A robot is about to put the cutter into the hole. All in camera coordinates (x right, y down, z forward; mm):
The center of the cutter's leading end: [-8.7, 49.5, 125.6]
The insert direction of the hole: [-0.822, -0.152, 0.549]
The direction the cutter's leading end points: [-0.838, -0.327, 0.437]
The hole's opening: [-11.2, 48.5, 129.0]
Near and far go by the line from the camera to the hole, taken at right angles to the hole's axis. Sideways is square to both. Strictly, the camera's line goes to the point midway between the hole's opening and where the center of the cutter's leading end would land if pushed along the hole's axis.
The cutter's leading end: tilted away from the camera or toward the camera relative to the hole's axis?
toward
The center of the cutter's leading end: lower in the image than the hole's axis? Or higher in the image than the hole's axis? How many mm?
lower, 1.0 mm
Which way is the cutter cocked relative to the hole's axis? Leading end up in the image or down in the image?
up
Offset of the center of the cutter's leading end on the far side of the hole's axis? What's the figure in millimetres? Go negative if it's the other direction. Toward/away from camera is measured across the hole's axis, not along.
-1.0
